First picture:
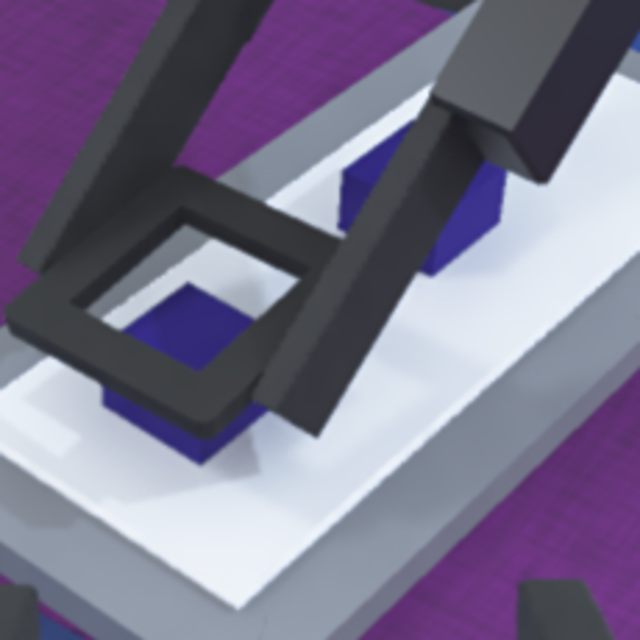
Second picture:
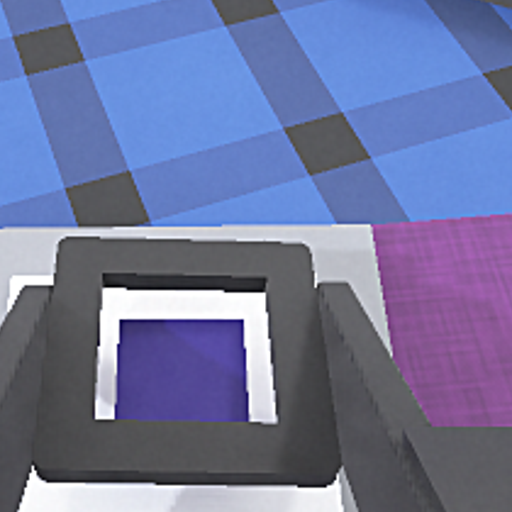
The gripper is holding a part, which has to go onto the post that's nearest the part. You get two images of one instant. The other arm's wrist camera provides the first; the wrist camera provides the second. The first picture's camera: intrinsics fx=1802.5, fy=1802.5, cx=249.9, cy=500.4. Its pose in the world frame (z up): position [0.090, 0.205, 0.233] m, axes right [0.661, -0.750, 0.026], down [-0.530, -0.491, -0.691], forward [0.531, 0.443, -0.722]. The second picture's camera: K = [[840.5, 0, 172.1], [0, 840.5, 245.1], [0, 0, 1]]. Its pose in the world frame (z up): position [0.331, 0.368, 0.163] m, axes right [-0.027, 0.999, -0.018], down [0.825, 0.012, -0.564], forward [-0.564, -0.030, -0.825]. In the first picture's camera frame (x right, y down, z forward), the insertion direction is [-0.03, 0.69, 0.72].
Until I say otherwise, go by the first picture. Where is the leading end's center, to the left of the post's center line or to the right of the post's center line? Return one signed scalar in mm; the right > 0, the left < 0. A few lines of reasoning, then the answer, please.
Leading end at (193, 304), post at (194, 341)
Gap along the axis ≈ 7.7 mm
Pushed straight on, it lands at (193, 338)
Its miss has a component of 1.0 px to the left
Scale that way ≈ 5.75 px/mm
Offset = 1.0 / 5.75 = 0.2 mm
Final answer: -0.2
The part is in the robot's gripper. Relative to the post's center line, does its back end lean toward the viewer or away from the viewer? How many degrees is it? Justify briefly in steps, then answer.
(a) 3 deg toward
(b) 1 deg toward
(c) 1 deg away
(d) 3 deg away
Leading end at (193, 304)
10 mm back along its center line: (185, 261)
If it were straight, that would be at (193, 258)
The difference has a component of 2.2 px toward the viewer
At about 3.77 px/mm, that's 2.2 / 3.77 = 0.6 mm
Its back end leans asin(0.6 / 10) = 3° that way, so its leading end points away from the viewer
Final answer: a
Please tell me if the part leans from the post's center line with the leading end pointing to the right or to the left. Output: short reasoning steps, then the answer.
Leading end at (193, 304)
10 mm back along its center line: (185, 261)
If it were straight, that would be at (193, 258)
The difference has a component of 7.8 px to the left
At about 5.99 px/mm, that's 7.8 / 5.99 = 1.3 mm
Its back end leans asin(1.3 / 10) = 7° that way, so its leading end points to the right
Final answer: Right
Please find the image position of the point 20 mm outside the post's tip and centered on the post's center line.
(194, 250)
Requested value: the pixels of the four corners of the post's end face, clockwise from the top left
(98, 345), (187, 280), (288, 337), (201, 406)
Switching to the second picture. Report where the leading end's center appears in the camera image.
(185, 358)
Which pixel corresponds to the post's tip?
(181, 375)
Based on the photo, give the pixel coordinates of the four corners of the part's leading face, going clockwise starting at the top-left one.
(60, 252), (305, 258), (338, 488), (33, 483)
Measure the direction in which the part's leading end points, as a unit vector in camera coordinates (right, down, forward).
[-0.04, 0.67, 0.75]
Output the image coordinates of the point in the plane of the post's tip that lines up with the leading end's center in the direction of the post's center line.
(185, 377)
